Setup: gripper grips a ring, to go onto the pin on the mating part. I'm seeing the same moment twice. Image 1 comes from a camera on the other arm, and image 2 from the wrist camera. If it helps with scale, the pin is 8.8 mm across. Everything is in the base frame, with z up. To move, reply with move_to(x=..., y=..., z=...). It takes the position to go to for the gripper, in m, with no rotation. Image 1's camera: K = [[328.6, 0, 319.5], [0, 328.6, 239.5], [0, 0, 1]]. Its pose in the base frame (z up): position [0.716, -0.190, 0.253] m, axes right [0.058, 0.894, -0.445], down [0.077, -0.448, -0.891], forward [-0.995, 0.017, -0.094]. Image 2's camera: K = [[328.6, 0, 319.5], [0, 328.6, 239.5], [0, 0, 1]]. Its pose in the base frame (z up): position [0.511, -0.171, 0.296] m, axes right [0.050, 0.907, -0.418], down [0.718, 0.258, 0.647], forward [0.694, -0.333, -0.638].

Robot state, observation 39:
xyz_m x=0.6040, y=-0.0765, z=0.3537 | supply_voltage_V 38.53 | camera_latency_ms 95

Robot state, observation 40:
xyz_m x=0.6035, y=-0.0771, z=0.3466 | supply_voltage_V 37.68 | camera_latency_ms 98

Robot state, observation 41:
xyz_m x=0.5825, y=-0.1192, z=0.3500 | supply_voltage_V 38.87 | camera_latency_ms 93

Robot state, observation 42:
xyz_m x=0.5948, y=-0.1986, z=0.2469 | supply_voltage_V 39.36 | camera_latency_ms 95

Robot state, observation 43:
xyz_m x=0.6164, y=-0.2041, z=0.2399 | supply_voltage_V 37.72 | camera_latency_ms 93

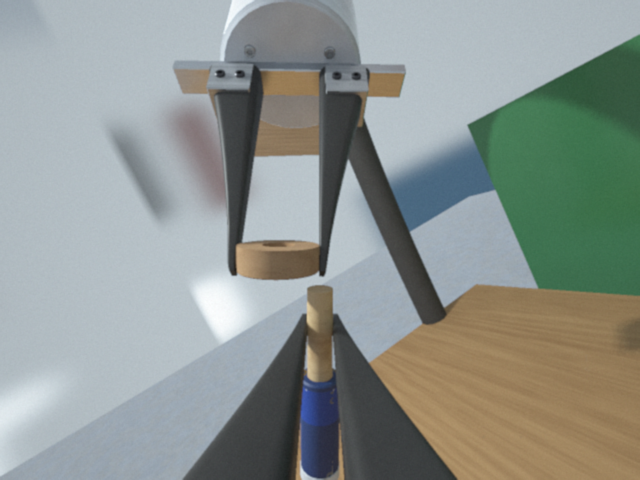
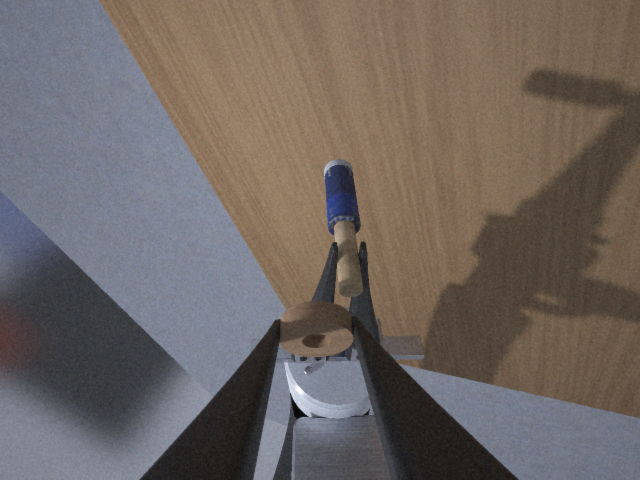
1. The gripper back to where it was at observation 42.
move_to(x=0.5948, y=-0.1986, z=0.2469)
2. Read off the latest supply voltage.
37.72 V
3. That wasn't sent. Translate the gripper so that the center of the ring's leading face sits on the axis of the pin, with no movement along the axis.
move_to(x=0.6108, y=-0.1920, z=0.2345)
